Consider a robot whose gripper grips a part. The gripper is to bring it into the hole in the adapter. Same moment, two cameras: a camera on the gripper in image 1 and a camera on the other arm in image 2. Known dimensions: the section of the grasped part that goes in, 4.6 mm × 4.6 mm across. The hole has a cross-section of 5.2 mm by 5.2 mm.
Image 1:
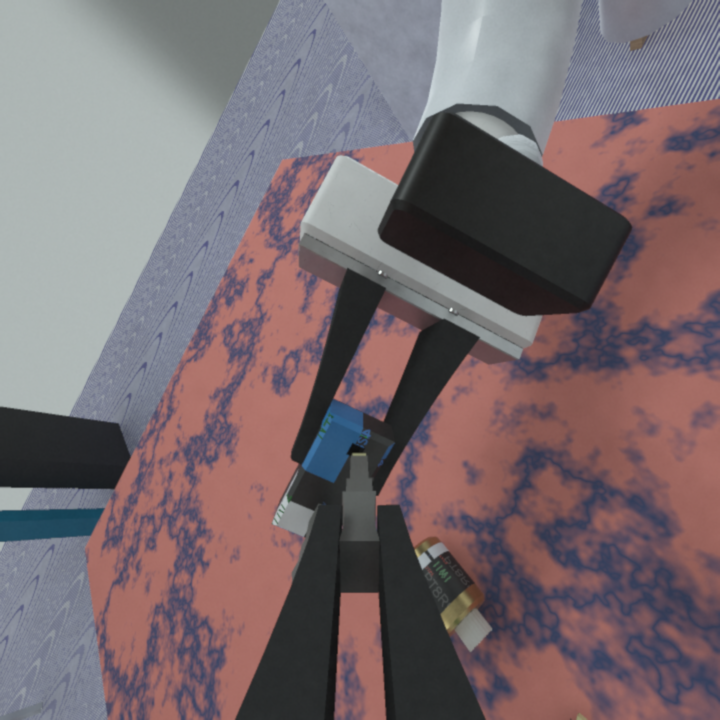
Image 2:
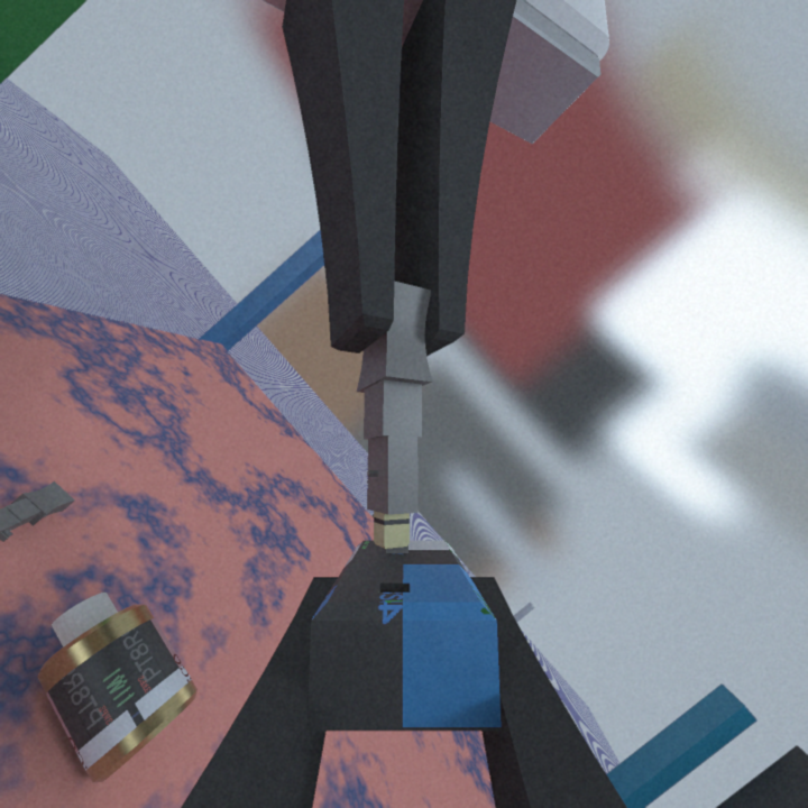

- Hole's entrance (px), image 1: (355, 451)
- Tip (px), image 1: (359, 458)
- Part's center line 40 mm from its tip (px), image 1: (359, 552)
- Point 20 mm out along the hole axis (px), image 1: (355, 484)
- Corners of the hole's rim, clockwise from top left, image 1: (352, 442), (365, 448), (358, 459), (346, 454)
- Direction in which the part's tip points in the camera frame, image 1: [0.00, -0.25, 0.97]
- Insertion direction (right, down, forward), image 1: [0.00, -0.25, 0.97]
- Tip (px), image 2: (391, 545)
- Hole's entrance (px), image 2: (394, 587)
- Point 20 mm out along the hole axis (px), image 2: (395, 468)
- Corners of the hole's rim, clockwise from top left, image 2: (380, 582), (409, 582), (410, 592), (378, 592)
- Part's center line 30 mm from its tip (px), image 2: (392, 373)
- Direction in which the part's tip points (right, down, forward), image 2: [0.00, 0.98, -0.17]
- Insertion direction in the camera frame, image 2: [0.00, 0.98, -0.17]
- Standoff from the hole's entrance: 7.1 mm
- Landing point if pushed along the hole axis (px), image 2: (390, 590)
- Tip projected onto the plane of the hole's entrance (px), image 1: (359, 448)
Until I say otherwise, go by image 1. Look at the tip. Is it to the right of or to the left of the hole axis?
Right
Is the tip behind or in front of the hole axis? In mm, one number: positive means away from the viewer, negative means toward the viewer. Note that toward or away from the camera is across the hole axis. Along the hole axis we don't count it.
-1.3
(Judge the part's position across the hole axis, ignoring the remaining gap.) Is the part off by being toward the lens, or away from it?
Toward the lens, 1.3 mm.
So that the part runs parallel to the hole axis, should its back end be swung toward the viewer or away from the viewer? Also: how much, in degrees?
0°
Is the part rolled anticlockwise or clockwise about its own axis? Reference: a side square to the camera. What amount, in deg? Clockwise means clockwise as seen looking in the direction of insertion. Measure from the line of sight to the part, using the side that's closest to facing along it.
0°
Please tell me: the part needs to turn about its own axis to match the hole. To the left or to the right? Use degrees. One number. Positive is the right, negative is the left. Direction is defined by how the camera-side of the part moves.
27
